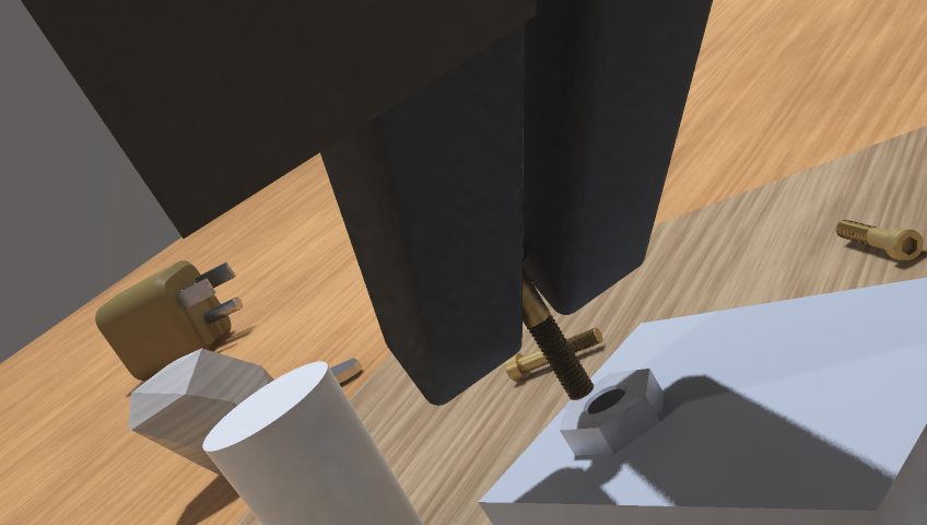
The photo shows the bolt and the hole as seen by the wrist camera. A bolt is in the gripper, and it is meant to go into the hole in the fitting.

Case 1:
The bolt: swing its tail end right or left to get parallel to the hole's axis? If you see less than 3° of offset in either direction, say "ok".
ok
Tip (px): (582, 392)
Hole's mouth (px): (604, 399)
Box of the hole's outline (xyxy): [586, 386, 623, 412]
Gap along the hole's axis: 2.1 mm
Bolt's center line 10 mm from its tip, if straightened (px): (535, 314)
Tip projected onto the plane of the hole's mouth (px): (591, 408)
